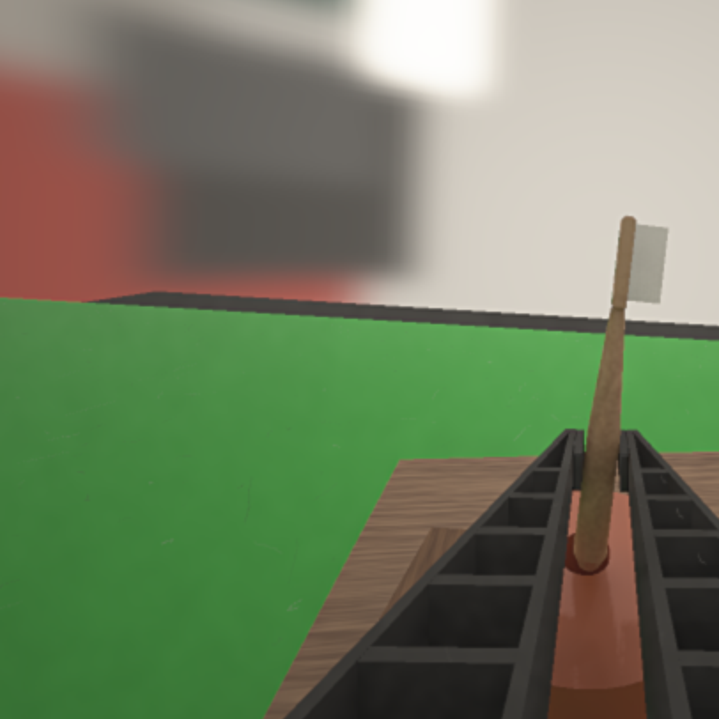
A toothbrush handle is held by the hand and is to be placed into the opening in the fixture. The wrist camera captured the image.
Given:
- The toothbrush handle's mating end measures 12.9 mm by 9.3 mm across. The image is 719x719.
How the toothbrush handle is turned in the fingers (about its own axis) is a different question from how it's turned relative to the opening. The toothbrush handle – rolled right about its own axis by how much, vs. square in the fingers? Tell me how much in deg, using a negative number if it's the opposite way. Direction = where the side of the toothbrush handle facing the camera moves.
0
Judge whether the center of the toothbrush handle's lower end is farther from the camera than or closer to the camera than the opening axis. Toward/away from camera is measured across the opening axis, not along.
Closer
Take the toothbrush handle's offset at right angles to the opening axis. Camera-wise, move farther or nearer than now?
Farther
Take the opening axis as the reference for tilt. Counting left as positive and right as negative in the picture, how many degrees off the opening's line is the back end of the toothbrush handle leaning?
-3°
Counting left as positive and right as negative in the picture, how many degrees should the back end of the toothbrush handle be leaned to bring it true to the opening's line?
3°
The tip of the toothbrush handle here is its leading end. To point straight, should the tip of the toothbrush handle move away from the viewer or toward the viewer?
away
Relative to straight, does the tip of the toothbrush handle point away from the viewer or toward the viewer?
toward
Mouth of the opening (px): (585, 551)
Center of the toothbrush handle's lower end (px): (588, 561)
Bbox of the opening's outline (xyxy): [561, 531, 609, 575]
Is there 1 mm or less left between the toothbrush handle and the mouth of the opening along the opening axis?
Yes
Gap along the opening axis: 0.5 mm
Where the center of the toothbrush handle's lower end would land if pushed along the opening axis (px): (588, 563)
